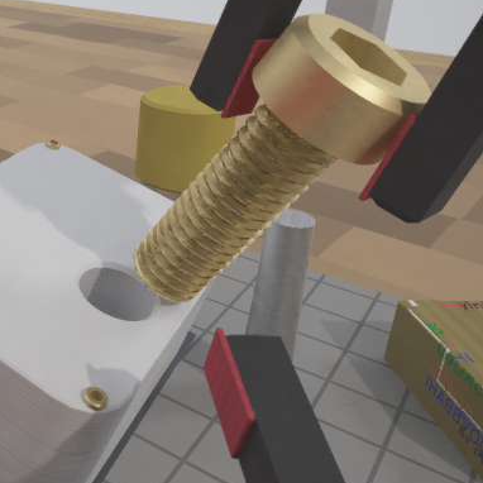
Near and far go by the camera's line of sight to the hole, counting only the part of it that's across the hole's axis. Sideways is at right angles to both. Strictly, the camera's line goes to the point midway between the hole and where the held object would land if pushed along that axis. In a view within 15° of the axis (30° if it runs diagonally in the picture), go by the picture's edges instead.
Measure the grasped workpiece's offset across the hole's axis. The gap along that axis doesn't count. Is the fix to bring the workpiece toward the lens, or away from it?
Toward the lens, 8.4 mm.
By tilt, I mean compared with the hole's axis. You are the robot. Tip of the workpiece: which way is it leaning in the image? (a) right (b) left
b
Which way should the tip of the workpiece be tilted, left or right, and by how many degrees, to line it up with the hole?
Right, 13 degrees
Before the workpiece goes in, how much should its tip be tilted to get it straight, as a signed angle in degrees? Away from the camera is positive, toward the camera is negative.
-7°
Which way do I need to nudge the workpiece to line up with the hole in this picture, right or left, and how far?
Left, 8.9 mm
